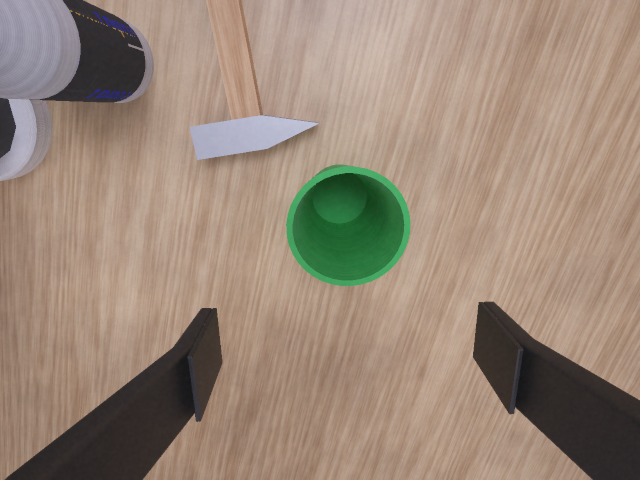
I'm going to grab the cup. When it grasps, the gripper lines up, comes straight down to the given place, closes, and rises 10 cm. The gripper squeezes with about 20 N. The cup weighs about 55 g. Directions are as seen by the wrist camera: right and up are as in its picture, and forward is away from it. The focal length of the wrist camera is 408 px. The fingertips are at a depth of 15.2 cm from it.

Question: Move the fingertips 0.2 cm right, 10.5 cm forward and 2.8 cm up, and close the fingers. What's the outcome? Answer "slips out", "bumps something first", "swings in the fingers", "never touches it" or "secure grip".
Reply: secure grip

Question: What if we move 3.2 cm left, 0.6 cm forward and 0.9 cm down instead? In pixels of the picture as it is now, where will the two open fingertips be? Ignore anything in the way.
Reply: [140, 355] and [386, 350]

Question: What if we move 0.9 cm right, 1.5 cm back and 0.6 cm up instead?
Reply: [237, 329] and [519, 323]

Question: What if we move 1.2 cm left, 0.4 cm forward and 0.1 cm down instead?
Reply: [190, 337] and [439, 331]

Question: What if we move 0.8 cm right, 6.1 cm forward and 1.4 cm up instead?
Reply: [263, 282] and [445, 278]
